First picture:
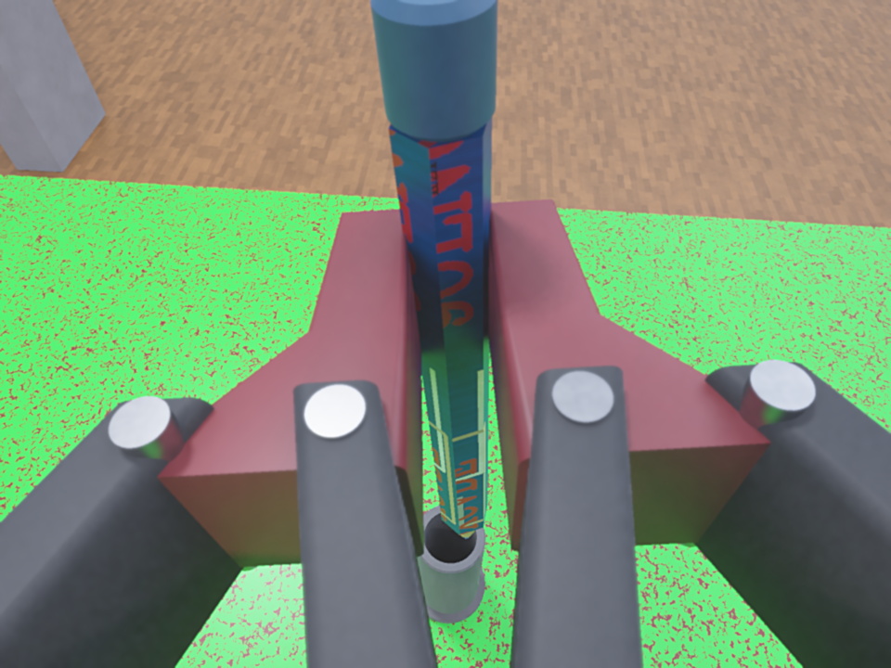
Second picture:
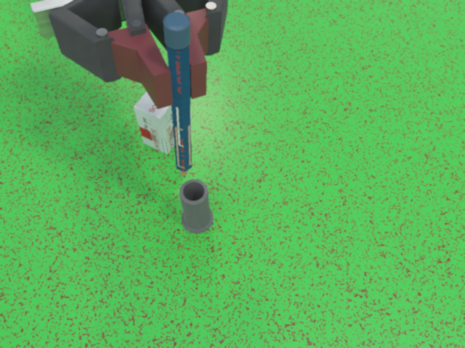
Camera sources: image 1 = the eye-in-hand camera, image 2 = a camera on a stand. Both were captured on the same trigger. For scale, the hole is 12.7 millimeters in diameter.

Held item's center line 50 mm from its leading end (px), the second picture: (181, 124)
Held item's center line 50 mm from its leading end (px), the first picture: (459, 418)
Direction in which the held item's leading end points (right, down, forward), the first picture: [0.05, 0.62, 0.78]
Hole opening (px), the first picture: (450, 536)
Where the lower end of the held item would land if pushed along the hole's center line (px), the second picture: (186, 187)
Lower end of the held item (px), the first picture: (466, 536)
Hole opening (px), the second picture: (193, 191)

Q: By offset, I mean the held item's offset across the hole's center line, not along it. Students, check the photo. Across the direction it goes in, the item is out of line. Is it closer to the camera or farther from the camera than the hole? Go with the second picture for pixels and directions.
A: Farther

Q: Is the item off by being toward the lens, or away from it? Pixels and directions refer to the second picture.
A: Away from the lens, 3.6 mm.
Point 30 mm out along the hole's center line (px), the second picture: (190, 164)
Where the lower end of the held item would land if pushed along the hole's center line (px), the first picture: (464, 555)
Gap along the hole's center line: 12.1 mm
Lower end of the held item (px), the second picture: (184, 176)

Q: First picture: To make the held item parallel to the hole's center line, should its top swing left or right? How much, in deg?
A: Right, 3 degrees
